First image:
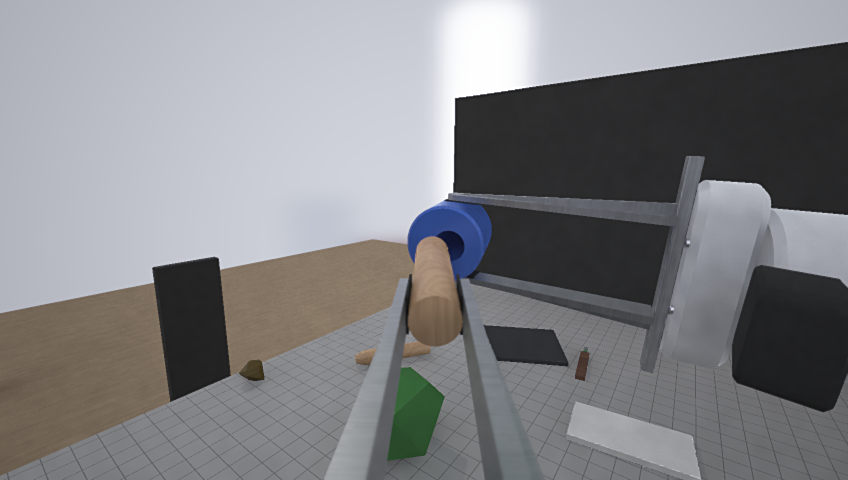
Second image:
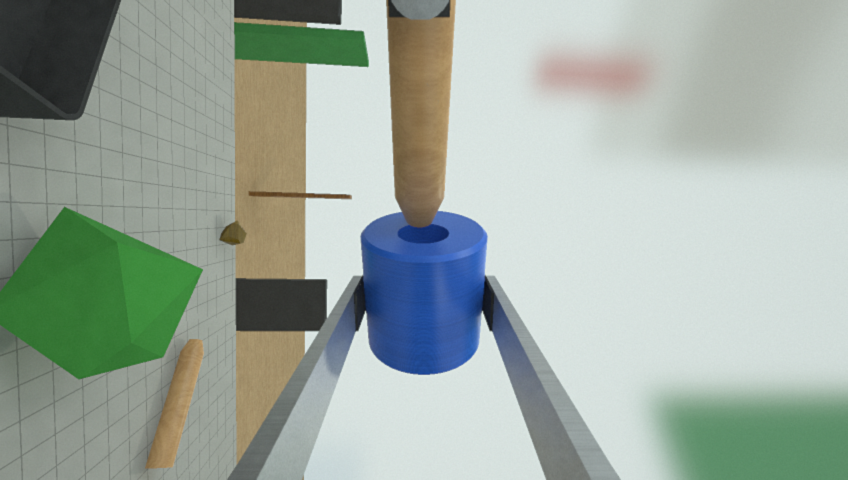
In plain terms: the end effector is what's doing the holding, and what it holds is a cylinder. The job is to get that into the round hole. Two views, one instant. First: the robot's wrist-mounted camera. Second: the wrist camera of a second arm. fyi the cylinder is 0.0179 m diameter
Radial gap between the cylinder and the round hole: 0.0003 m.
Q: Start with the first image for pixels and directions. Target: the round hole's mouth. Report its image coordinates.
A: (448, 246)
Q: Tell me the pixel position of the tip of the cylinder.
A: (431, 247)
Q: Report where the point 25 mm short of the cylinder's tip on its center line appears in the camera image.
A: (432, 259)
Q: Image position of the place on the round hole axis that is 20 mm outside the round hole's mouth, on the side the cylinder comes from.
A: (440, 255)
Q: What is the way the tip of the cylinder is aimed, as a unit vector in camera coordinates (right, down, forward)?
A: [0.01, -0.23, 0.97]
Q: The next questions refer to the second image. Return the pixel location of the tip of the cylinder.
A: (419, 219)
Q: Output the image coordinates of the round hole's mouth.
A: (423, 232)
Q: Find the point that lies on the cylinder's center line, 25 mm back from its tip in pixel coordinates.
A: (419, 158)
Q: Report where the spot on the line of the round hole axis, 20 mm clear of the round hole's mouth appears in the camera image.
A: (423, 177)
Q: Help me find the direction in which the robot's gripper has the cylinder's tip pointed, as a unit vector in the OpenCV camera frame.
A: [-0.01, 0.77, 0.63]
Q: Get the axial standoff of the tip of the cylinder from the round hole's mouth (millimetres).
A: 1.5
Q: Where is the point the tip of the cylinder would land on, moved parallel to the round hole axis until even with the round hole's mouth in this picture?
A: (419, 222)
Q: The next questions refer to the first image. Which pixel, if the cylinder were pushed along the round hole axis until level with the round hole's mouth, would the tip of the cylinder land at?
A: (432, 246)
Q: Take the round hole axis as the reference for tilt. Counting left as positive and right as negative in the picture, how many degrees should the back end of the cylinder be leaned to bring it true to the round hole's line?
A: 15°
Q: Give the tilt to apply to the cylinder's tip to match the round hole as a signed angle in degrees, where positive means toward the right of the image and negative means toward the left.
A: +15°
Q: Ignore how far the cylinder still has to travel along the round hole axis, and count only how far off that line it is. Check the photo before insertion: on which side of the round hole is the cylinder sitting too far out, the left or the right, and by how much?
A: The left, 9.8 mm
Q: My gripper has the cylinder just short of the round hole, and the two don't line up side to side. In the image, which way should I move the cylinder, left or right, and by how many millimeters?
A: Right, 9.8 mm
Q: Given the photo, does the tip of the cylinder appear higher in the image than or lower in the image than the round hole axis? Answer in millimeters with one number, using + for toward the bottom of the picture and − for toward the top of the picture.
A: 1.0
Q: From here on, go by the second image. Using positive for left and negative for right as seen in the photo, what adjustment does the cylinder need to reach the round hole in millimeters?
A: -1.4 mm
